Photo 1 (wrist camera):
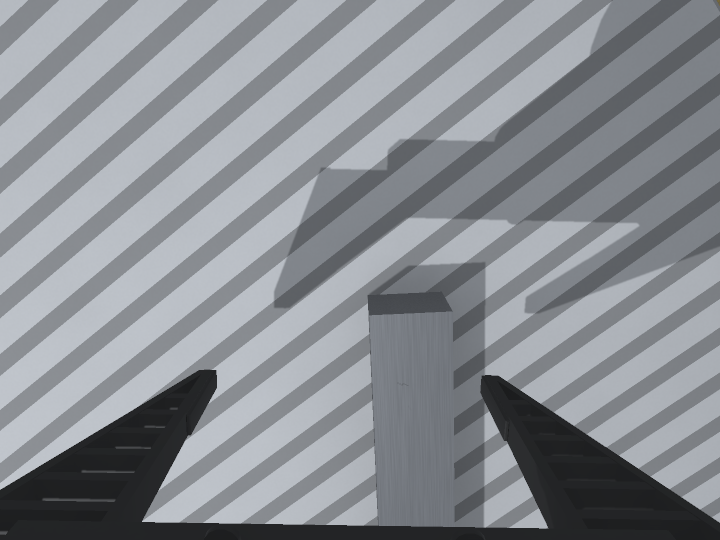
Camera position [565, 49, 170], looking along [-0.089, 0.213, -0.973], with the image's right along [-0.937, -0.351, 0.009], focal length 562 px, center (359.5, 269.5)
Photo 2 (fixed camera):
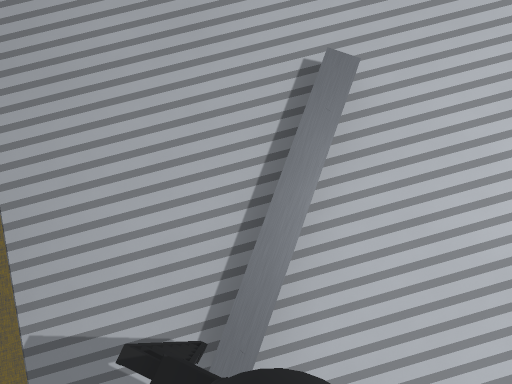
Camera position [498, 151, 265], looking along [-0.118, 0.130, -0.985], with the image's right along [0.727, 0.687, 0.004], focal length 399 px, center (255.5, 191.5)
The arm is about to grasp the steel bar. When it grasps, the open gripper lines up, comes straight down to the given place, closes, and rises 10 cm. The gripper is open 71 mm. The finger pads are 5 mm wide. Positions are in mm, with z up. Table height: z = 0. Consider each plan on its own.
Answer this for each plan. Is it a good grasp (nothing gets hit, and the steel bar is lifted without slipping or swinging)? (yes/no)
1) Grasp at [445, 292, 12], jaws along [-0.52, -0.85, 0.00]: no
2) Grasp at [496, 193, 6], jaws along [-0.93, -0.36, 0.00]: yes
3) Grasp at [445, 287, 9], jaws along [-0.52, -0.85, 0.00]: no
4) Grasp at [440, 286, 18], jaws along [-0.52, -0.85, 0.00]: no
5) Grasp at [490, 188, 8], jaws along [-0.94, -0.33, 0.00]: yes
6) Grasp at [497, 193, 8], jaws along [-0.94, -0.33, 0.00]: yes
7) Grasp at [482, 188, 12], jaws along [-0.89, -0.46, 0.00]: yes
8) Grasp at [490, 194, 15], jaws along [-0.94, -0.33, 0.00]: yes
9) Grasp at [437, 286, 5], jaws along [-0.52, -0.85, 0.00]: no
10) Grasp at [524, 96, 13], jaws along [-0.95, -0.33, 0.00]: no
